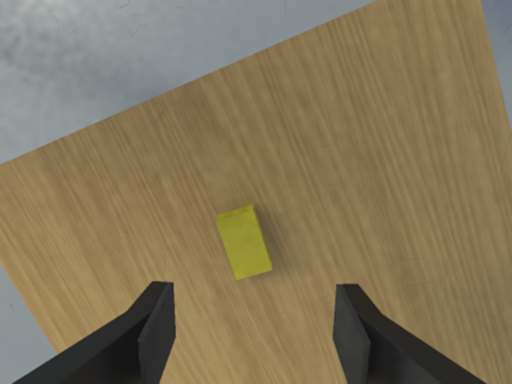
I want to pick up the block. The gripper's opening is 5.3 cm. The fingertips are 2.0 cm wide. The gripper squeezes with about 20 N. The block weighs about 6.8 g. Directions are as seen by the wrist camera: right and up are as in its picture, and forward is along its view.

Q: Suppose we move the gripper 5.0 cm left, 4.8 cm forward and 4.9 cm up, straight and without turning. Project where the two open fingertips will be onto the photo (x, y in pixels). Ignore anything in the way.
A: (93, 171) and (205, 173)

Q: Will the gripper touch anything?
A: No
